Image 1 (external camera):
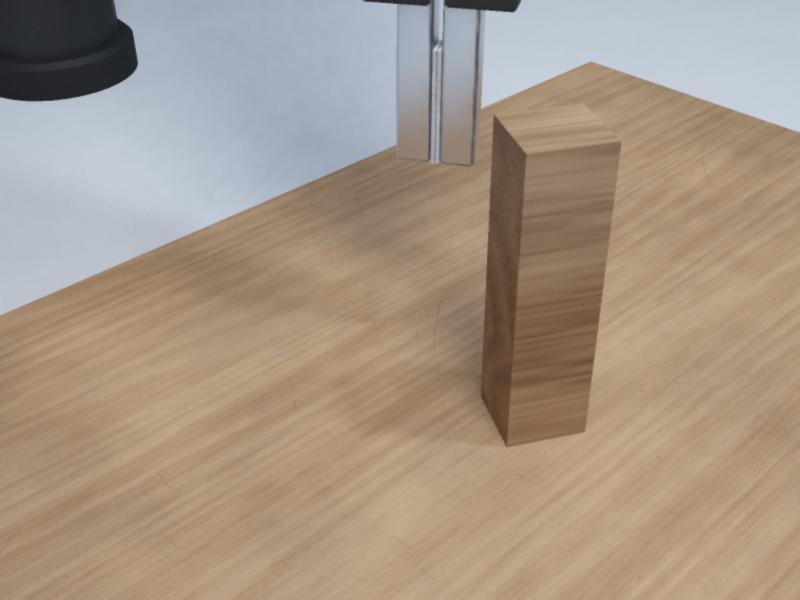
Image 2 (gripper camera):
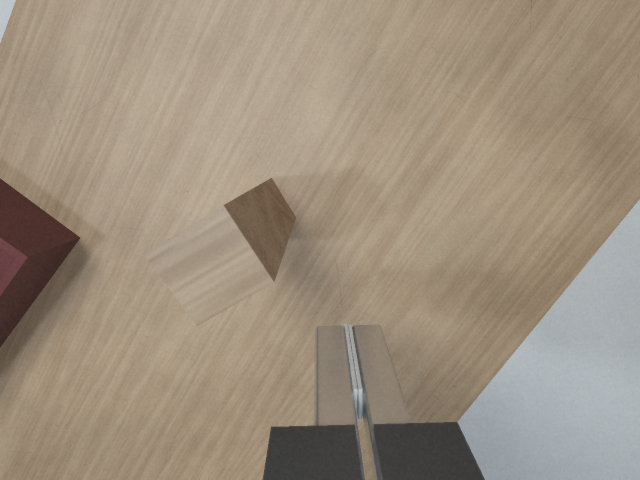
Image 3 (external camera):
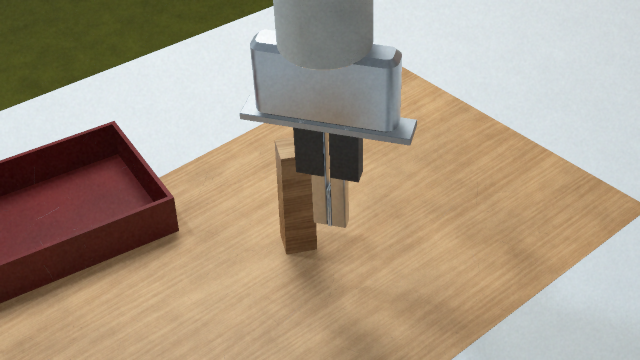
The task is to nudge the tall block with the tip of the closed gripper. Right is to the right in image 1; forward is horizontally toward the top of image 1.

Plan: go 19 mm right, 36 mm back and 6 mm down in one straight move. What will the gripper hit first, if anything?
The tall block
